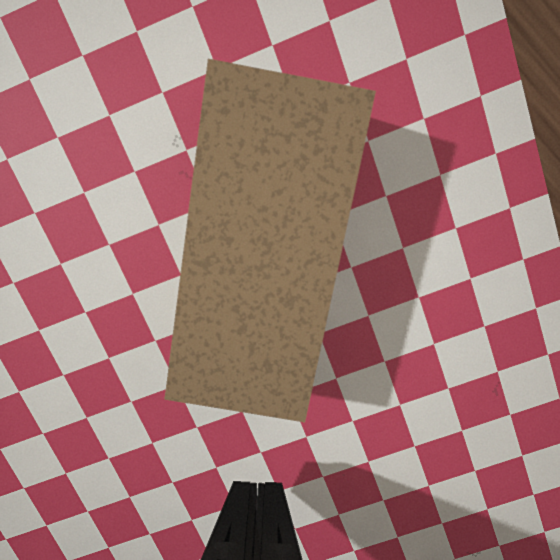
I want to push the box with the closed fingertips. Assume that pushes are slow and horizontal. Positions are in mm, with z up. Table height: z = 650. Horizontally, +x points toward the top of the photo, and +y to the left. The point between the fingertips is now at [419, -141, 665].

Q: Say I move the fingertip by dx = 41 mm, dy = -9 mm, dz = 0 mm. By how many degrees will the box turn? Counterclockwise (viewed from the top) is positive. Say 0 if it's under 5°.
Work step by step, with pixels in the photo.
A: The push goes from [257, 496] to [294, 345].
In the photo, it goes mostly up.
The center of mass is at [263, 251].
The push's line passes right of the center of mass.
Pushing up, right of the center of mass, turns it counterclockwise.
Answer: 11
